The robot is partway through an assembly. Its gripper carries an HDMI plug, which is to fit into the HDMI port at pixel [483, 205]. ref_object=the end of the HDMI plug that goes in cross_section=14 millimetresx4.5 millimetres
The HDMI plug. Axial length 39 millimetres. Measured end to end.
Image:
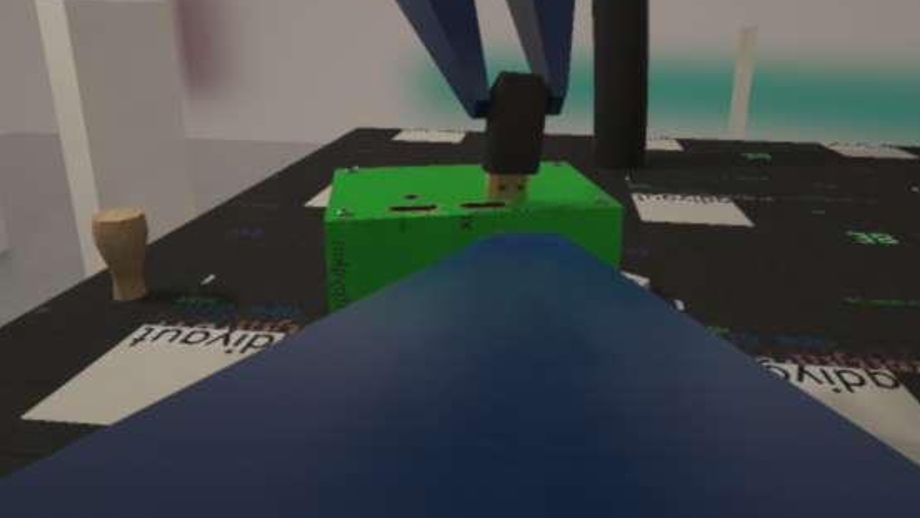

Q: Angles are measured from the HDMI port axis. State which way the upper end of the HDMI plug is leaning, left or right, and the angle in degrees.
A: Right, 5 degrees

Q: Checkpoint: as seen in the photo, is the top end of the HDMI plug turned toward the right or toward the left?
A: right

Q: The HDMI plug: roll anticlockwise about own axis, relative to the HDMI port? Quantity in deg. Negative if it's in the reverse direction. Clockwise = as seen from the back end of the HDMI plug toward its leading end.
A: 13

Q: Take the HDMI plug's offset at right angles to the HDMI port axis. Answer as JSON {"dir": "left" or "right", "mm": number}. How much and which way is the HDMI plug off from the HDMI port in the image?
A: {"dir": "right", "mm": 7.4}

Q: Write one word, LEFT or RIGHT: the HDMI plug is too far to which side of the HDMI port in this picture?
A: RIGHT
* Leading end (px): (507, 199)
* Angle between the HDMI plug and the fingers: 50°
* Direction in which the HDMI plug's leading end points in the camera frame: [-0.11, 0.96, 0.25]
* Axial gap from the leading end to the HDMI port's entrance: 1.5 mm
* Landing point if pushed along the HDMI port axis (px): (506, 203)
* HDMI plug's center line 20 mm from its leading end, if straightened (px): (508, 136)
